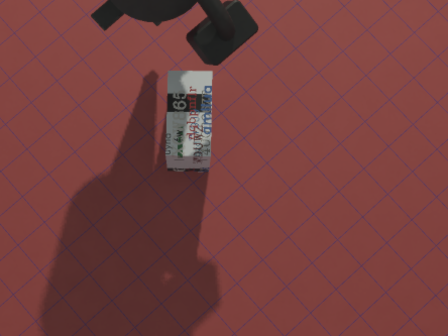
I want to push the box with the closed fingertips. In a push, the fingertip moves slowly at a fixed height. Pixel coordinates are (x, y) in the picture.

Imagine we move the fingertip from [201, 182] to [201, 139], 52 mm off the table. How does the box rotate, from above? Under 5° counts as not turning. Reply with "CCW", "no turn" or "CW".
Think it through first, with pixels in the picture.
In the picture, it goes mostly up.
The center of mass is at [189, 123].
The push's line passes right of the center of mass.
Pushing up, right of the center of mass, turns it counterclockwise.
Answer: CCW
